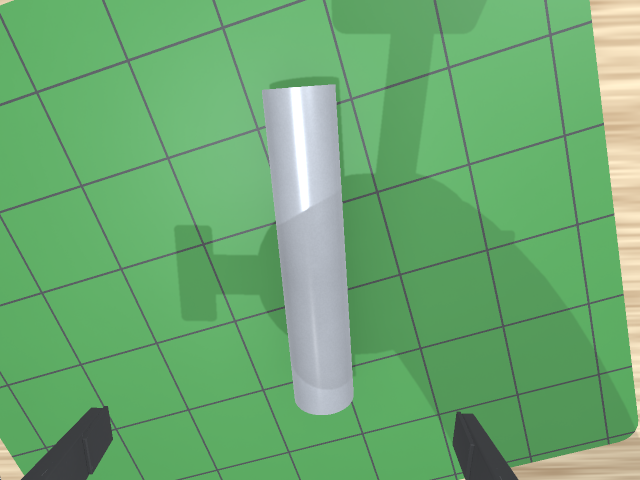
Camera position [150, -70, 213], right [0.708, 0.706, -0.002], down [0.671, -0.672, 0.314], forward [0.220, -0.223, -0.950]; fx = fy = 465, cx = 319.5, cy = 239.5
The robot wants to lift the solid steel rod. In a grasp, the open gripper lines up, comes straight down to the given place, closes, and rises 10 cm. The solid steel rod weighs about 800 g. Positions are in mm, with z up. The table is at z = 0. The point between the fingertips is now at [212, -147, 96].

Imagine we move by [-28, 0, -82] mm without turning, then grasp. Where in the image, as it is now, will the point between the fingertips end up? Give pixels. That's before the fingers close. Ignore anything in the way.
[253, 266]

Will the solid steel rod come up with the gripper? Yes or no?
Yes
